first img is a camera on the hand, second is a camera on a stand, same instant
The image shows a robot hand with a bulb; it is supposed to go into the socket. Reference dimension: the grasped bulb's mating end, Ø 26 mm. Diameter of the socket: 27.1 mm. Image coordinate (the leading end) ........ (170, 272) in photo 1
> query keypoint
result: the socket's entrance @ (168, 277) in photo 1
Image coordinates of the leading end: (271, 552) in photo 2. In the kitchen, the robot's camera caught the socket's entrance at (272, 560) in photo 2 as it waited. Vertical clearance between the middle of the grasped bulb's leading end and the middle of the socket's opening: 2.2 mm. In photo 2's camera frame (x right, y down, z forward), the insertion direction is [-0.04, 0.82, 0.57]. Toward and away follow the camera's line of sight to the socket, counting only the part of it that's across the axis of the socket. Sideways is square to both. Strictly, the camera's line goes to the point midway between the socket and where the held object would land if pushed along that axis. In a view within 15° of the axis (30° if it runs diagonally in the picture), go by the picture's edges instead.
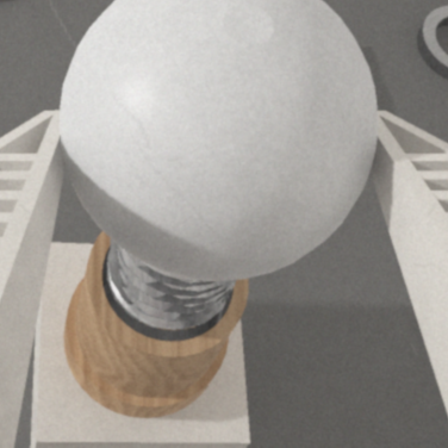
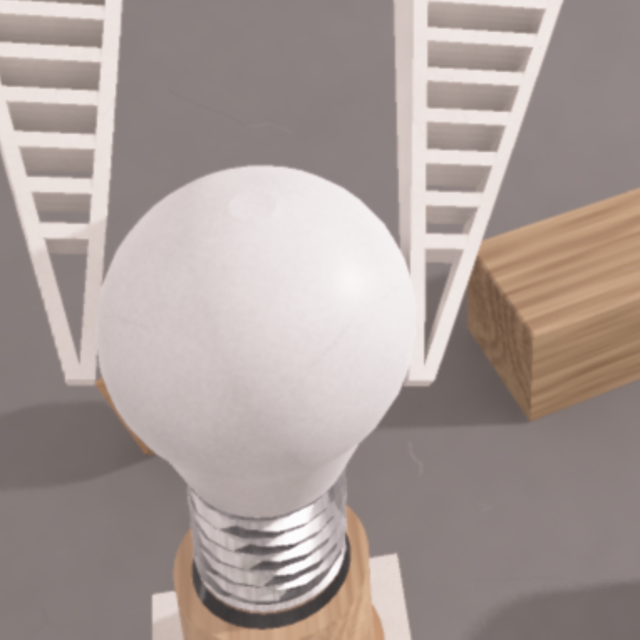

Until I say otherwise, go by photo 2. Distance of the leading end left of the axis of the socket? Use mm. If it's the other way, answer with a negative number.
0.0
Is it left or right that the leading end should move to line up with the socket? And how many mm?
0.0 mm
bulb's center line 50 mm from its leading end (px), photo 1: (211, 141)
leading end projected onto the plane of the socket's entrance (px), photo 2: (272, 560)
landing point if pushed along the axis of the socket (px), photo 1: (168, 276)
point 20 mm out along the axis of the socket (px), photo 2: (263, 484)
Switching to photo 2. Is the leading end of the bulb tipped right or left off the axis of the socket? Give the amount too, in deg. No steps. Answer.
left, 2°
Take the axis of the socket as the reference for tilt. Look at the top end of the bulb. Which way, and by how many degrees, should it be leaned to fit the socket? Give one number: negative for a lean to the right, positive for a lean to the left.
+2°
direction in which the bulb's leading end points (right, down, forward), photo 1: [-0.13, 0.52, 0.84]
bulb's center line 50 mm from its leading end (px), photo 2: (260, 347)
